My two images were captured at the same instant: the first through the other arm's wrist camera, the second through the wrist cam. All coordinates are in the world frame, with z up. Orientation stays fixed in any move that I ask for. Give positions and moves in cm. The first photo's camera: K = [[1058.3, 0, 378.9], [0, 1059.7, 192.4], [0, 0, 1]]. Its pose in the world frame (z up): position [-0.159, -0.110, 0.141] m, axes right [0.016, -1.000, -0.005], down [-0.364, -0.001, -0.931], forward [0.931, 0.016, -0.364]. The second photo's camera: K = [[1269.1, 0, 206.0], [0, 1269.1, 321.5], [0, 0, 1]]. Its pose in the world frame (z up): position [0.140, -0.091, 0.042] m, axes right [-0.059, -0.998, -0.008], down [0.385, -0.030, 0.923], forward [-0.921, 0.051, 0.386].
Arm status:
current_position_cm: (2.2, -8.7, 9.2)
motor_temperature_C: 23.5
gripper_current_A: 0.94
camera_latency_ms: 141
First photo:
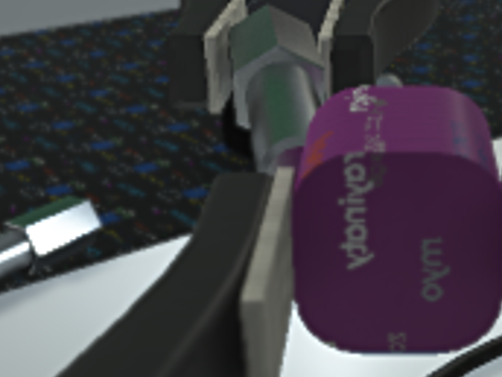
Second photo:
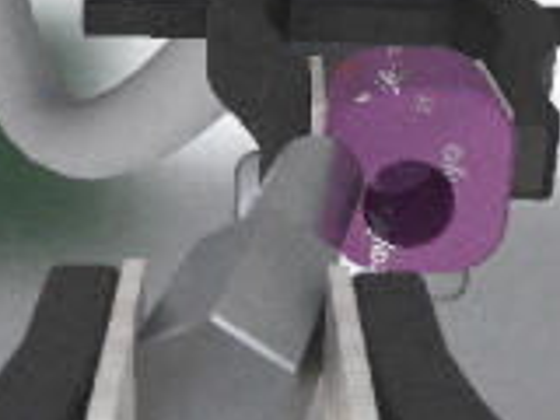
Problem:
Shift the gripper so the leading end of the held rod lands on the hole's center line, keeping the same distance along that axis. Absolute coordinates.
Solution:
(2.2, -9.9, 9.7)
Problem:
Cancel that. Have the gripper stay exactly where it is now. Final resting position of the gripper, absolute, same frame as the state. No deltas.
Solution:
(2.2, -8.7, 9.2)
